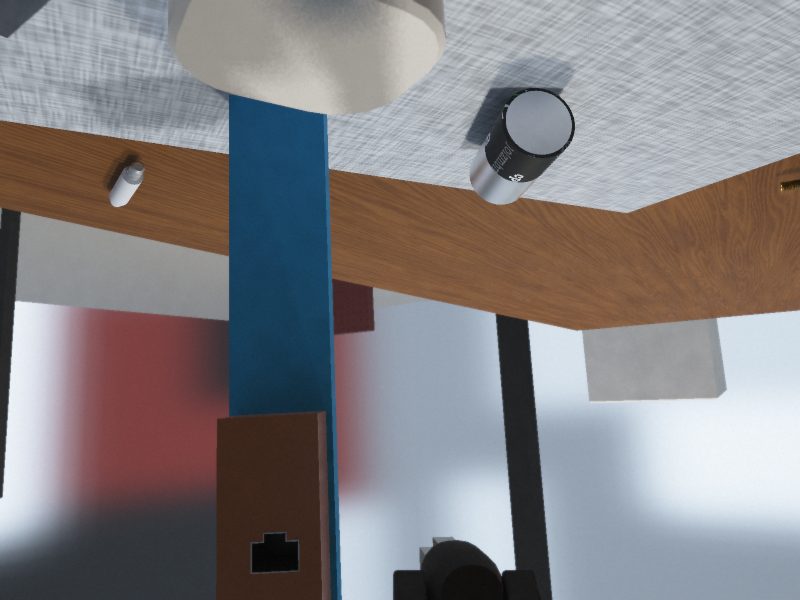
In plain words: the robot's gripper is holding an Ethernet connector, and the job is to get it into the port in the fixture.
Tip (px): (442, 560)
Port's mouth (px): (275, 556)
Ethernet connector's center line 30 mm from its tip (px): (469, 594)
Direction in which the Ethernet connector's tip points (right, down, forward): [-0.10, 0.24, 0.97]
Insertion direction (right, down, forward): [0.00, 0.17, 0.99]
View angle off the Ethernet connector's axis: 15°
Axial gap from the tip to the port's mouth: 11.3 mm
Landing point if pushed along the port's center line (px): (439, 547)
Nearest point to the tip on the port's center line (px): (265, 570)
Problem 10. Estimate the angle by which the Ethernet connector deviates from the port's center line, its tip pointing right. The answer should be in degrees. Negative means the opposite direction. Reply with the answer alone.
-4
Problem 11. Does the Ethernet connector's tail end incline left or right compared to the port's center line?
Right
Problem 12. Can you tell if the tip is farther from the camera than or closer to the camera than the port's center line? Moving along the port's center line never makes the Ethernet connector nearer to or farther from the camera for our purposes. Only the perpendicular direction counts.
Closer
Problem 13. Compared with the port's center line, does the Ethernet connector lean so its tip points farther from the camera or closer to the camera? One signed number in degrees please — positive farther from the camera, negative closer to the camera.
6
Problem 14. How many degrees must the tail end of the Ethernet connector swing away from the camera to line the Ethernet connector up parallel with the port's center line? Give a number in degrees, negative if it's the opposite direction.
6
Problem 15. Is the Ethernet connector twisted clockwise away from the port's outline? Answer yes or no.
Yes
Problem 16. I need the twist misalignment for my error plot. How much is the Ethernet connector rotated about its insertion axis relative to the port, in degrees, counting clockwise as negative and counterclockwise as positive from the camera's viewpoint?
-3°
